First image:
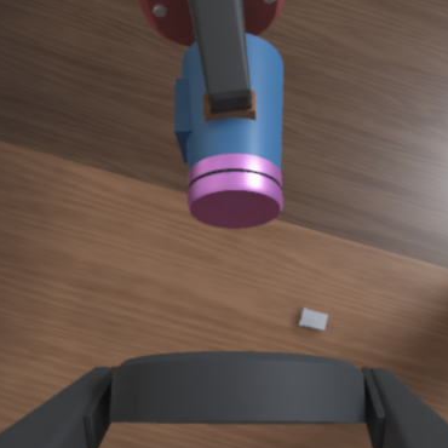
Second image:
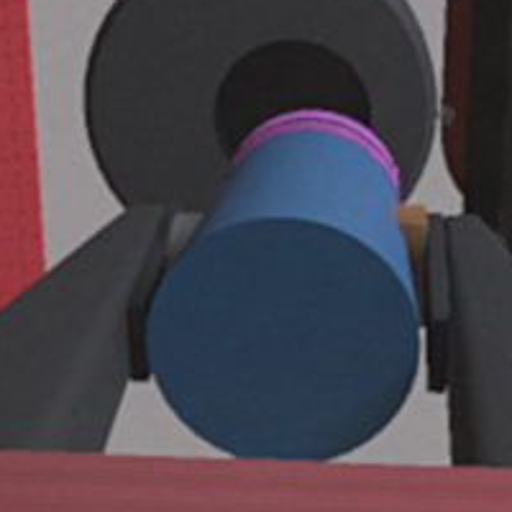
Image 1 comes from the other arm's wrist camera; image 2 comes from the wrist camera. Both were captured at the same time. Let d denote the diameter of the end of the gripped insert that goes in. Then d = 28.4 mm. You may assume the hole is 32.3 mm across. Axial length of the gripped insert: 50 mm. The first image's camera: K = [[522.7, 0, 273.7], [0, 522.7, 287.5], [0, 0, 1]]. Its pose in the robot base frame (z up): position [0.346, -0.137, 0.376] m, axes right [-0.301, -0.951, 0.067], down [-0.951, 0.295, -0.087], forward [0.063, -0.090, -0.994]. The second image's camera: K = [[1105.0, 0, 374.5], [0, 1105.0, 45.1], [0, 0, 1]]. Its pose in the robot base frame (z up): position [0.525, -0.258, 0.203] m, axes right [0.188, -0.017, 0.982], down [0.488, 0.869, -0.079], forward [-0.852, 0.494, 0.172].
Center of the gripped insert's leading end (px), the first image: (235, 210)
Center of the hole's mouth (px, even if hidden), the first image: (234, 365)
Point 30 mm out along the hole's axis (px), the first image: (236, 265)
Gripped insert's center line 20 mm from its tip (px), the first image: (234, 151)
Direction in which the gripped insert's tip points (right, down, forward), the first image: [0.04, 0.96, -0.29]
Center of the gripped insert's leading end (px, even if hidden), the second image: (313, 191)
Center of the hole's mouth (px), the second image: (292, 117)
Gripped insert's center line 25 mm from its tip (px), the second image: (300, 256)
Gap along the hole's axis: 4.51 cm
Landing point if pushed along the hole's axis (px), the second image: (324, 119)
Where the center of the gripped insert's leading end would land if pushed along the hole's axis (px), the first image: (231, 362)
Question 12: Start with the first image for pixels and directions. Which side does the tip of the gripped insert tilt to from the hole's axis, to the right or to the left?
Right
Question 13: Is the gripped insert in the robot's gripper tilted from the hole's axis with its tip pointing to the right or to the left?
Right
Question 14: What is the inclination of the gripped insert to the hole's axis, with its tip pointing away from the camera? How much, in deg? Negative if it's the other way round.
-1
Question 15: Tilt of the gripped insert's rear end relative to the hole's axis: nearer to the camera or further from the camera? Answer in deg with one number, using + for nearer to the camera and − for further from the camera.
-1
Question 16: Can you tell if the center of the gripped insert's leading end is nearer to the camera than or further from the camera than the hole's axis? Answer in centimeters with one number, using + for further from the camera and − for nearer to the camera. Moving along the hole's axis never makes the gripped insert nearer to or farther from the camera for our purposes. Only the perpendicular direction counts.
-0.64
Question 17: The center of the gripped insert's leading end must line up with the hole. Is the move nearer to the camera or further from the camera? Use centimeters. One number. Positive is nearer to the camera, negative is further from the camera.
-0.64
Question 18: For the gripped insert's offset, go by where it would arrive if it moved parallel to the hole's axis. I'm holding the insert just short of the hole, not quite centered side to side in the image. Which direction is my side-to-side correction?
Rightward.
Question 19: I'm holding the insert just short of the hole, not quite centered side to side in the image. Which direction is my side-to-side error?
Leftward.
